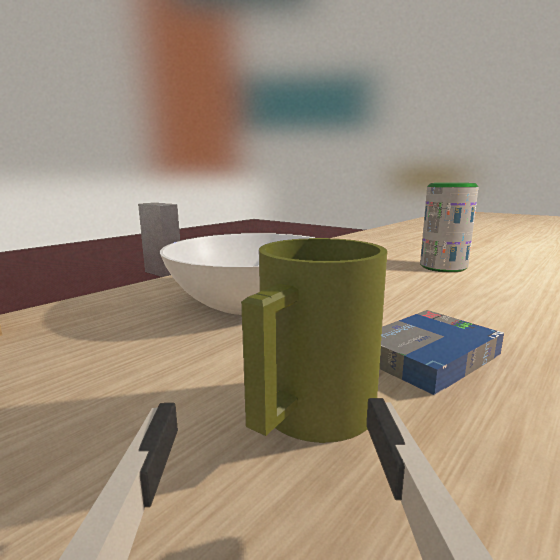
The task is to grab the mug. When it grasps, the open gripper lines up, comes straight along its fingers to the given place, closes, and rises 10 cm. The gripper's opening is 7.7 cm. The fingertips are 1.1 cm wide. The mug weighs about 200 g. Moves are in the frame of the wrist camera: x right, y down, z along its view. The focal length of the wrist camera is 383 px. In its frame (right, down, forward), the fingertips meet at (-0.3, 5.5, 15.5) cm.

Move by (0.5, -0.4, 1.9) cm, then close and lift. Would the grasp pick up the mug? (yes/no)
no
